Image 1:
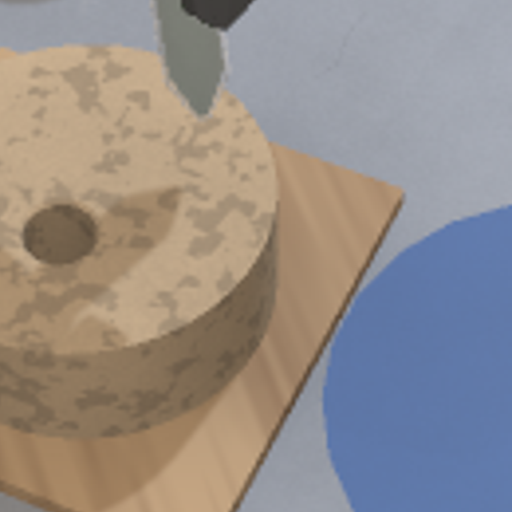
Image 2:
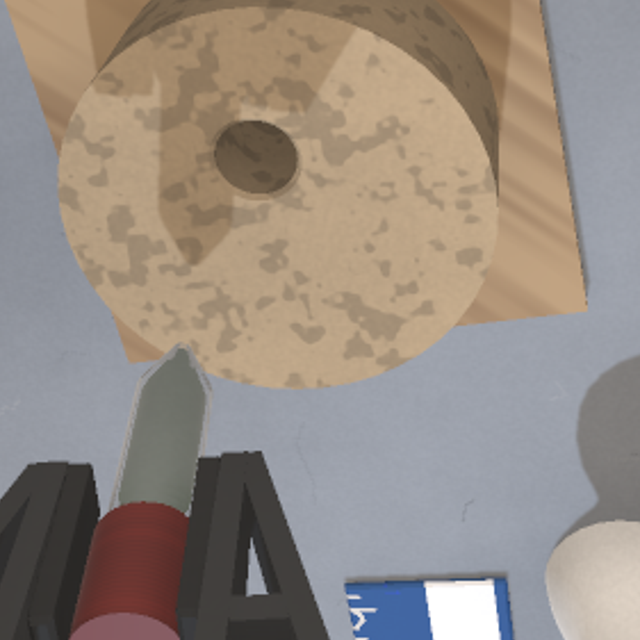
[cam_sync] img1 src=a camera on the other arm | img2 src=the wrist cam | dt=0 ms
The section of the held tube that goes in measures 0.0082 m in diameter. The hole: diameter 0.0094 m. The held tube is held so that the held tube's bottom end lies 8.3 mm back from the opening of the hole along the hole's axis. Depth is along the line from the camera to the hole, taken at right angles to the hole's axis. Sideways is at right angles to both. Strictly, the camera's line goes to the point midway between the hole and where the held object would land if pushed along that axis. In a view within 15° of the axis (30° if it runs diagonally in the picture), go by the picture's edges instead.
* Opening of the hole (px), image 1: (59, 231)
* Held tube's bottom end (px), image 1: (203, 115)
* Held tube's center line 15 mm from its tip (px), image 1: (188, 26)
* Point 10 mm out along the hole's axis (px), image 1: (51, 180)
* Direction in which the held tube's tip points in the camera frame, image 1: [0.09, 0.64, 0.76]
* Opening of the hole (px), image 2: (255, 160)
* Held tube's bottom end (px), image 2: (182, 349)
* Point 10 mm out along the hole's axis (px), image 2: (238, 206)
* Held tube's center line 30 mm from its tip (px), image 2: (144, 556)
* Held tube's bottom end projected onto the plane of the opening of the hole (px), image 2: (198, 306)
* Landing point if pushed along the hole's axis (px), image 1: (205, 158)
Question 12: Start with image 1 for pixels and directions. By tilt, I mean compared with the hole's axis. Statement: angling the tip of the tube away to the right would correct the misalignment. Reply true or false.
false
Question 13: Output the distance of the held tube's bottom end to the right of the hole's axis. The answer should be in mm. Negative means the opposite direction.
19
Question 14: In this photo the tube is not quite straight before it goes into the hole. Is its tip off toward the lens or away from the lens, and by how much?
Toward the lens, 4.7°
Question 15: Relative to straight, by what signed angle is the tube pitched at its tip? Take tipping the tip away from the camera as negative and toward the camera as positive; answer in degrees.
+4.7°
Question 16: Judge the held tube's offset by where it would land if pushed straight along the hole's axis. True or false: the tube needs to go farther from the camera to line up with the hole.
False
